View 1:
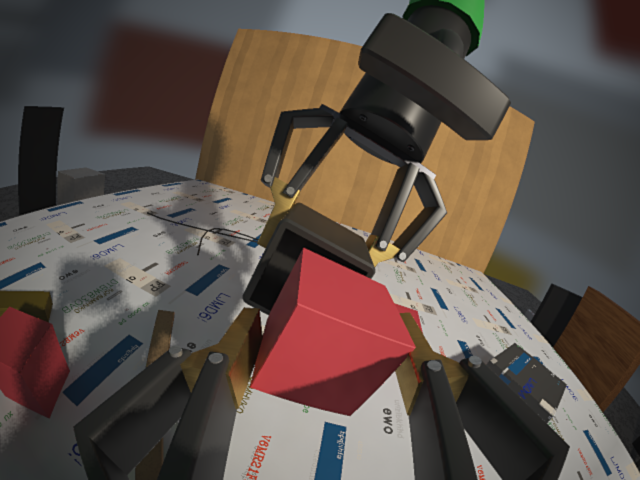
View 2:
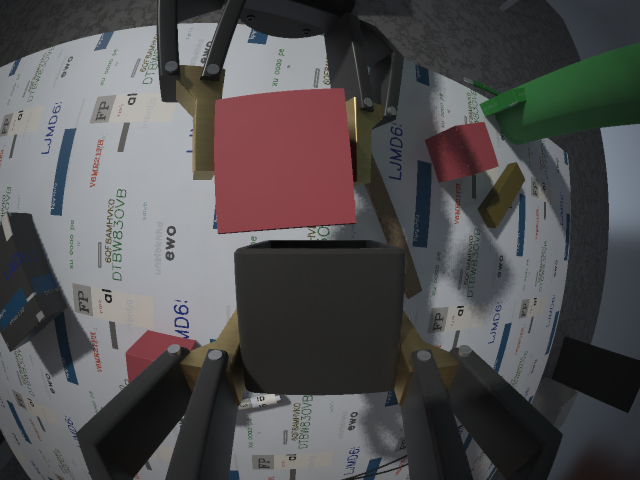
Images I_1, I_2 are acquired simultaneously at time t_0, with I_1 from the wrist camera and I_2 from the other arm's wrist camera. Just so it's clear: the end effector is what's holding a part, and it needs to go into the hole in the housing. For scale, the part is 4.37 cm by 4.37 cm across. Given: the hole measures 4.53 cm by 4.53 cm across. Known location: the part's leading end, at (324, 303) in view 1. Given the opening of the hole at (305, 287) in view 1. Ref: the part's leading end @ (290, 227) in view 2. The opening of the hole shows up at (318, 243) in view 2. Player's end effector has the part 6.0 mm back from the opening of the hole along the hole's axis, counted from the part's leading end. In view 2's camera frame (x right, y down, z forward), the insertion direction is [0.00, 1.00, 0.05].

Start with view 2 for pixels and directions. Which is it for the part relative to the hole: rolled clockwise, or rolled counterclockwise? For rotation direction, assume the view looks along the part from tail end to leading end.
Counterclockwise
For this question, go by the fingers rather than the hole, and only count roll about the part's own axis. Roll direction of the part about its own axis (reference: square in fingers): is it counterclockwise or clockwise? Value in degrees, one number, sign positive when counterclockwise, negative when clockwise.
-26
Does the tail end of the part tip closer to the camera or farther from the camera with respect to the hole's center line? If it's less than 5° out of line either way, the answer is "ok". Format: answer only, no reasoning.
ok
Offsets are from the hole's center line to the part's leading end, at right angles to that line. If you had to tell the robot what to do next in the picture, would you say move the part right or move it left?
I'd say move it right.
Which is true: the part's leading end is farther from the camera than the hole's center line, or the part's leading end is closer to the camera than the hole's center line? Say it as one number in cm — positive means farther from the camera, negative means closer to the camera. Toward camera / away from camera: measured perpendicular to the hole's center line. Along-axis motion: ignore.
0.07
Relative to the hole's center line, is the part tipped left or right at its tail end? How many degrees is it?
4° left
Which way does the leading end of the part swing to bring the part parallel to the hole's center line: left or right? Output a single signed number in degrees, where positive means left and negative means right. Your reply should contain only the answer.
4
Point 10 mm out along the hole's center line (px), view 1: (303, 297)
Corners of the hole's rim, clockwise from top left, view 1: (285, 227), (368, 272), (323, 336), (249, 299)
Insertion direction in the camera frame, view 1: [0.05, -0.29, 0.95]
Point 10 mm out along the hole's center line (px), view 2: (318, 217)
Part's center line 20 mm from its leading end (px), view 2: (286, 177)
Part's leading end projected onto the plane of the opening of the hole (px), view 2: (290, 243)
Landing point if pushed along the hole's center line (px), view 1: (324, 297)
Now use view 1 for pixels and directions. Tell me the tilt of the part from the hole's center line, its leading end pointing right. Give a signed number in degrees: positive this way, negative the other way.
-4
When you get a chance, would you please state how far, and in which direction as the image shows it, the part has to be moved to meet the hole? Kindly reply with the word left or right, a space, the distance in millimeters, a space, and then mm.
left 10.2 mm
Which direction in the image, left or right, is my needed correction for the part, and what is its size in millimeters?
Left, 10.2 mm
